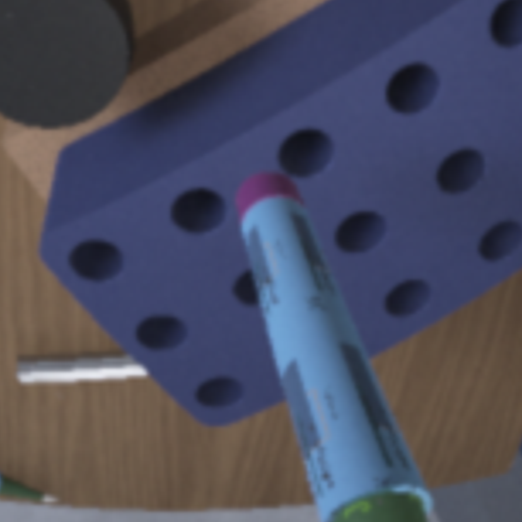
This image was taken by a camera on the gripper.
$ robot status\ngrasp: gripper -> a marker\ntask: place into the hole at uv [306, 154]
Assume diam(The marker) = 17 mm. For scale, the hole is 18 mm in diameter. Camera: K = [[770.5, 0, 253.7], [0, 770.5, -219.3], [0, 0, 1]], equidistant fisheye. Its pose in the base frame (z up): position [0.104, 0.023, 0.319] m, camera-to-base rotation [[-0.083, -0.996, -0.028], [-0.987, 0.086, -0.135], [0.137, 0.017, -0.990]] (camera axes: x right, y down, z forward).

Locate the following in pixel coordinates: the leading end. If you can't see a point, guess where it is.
(266, 196)
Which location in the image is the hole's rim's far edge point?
(314, 175)
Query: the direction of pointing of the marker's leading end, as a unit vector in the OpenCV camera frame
[-0.14, 0.00, 0.99]
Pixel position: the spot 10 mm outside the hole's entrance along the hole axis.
(313, 168)
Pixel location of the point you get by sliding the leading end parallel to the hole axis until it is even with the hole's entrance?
(250, 141)
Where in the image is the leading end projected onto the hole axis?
(330, 208)
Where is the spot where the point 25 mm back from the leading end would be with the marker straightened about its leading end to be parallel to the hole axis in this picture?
(282, 247)
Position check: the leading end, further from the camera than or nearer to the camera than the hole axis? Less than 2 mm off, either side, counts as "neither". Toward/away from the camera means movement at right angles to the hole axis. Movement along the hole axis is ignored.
nearer
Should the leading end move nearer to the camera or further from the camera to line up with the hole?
further
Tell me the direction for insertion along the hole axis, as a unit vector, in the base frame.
[0.00, 0.00, -1.00]
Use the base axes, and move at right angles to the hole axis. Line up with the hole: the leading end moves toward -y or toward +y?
-y
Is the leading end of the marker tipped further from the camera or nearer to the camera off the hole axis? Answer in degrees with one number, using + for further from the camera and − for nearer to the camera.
1
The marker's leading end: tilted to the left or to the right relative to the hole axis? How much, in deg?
0°
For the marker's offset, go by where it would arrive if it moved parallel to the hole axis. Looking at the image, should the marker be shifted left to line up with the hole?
No
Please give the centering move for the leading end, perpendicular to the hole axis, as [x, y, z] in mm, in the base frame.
[-7.4, -17.3, 0.0]
